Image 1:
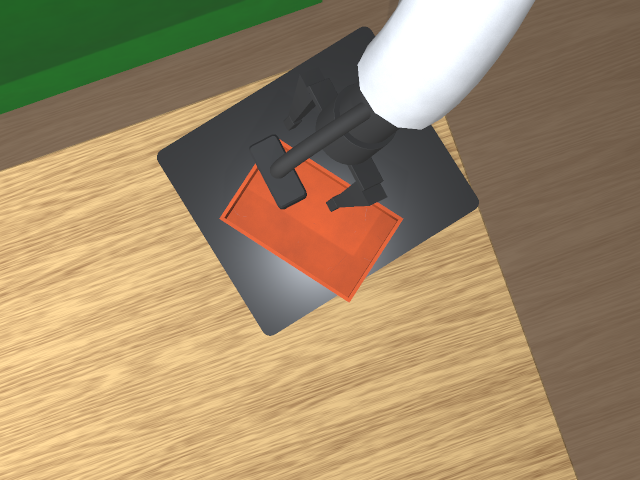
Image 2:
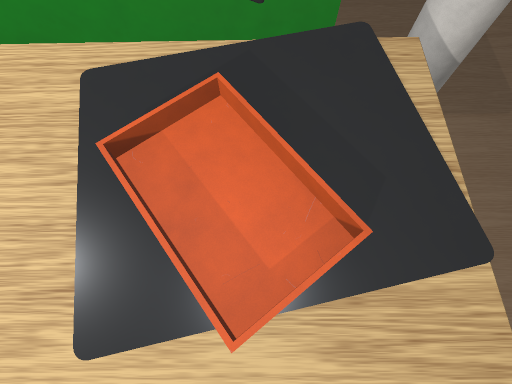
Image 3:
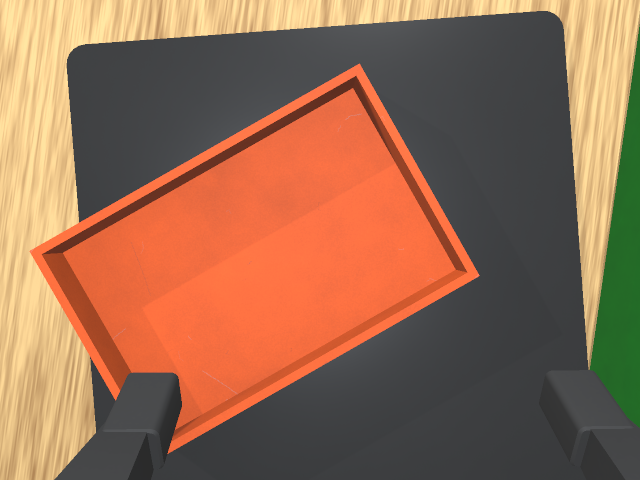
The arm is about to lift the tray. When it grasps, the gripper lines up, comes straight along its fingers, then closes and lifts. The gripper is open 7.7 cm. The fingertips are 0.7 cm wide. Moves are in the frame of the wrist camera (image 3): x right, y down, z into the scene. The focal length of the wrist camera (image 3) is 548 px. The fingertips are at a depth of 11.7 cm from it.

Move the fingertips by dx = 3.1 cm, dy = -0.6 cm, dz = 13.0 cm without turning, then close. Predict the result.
It slips out as the fingers close.
